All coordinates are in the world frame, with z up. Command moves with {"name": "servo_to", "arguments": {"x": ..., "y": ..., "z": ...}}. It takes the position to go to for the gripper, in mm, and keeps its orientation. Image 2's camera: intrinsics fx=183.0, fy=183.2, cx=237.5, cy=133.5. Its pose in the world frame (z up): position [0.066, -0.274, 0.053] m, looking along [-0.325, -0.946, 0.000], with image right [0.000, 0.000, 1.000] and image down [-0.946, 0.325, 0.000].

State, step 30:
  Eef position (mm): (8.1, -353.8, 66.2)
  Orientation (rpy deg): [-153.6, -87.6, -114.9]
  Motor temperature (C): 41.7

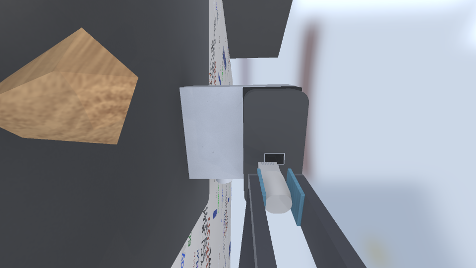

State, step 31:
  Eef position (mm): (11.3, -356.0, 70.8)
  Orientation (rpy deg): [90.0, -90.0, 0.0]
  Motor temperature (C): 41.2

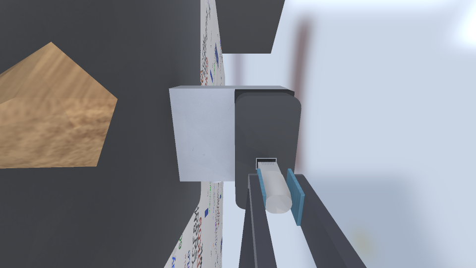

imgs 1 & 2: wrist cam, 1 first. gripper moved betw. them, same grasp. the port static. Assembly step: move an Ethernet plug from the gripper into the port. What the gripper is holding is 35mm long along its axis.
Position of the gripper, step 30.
(8.1, -353.8, 66.2)
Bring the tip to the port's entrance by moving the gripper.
{"name": "servo_to", "arguments": {"x": 11.3, "y": -359.7, "z": 70.9}}
